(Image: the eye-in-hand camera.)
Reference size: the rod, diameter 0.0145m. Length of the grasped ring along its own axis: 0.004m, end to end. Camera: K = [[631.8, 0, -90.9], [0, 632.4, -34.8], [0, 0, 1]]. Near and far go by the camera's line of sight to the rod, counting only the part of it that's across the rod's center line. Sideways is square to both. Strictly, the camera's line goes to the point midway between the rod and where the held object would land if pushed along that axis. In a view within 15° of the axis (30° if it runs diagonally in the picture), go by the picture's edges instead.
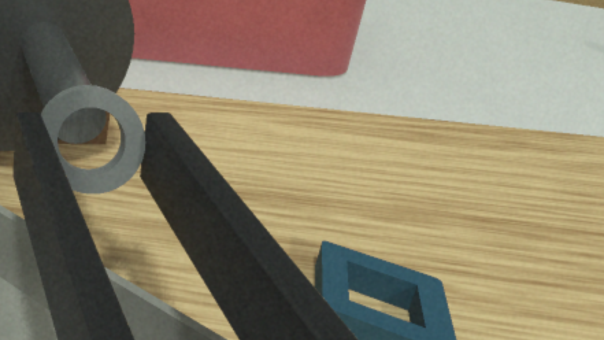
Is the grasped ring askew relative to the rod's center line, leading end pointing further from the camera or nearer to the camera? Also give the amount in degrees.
19.9° further
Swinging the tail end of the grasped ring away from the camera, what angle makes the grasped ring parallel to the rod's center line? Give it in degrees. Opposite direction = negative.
19.9
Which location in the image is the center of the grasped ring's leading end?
(87, 136)
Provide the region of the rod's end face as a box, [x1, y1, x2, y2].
[50, 95, 106, 143]
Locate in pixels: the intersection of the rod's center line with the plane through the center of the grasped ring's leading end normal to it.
(87, 140)
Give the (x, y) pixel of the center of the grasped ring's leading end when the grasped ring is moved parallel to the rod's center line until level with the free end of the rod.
(78, 115)
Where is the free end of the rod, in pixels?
(78, 119)
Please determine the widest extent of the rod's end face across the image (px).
56
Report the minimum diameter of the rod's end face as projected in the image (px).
47
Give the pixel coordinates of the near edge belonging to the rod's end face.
(68, 97)
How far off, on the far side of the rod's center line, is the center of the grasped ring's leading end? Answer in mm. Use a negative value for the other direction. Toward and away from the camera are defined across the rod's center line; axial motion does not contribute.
-1.1
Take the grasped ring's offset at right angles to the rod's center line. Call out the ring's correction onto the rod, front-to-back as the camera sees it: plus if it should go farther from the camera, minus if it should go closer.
+1.1 mm
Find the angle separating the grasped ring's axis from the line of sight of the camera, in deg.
17.5
